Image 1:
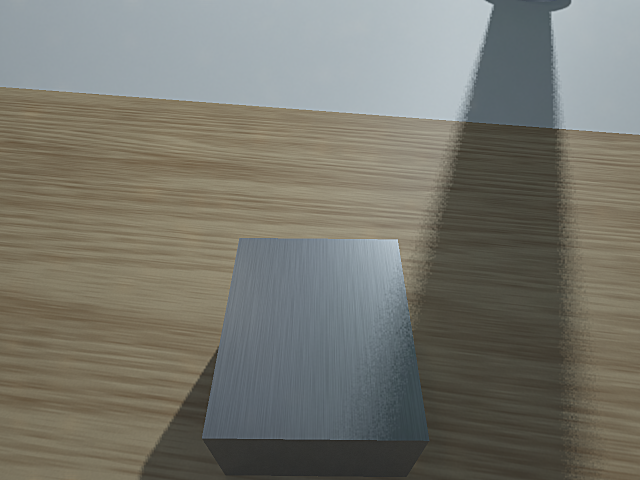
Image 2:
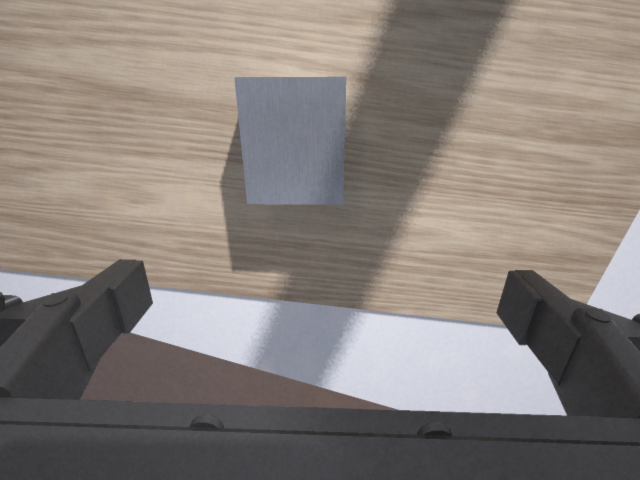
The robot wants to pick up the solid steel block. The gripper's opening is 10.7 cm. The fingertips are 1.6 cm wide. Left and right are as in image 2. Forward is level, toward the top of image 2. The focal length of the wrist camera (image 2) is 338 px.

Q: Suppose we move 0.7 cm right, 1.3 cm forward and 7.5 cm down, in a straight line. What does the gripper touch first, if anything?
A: Nothing

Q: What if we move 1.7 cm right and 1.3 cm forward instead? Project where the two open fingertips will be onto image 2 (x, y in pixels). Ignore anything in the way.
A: (198, 245) and (573, 255)

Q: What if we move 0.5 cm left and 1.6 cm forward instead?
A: (120, 235) and (496, 245)

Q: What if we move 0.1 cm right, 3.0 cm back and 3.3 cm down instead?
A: (201, 299) and (451, 306)

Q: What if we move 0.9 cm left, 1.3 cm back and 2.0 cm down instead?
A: (159, 283) and (445, 291)

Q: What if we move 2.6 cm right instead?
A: (234, 283) and (589, 292)

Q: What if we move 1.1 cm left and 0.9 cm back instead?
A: (120, 304) and (459, 314)

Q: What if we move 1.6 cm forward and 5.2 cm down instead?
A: (200, 183) and (453, 189)

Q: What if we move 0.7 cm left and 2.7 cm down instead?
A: (163, 243) and (448, 250)
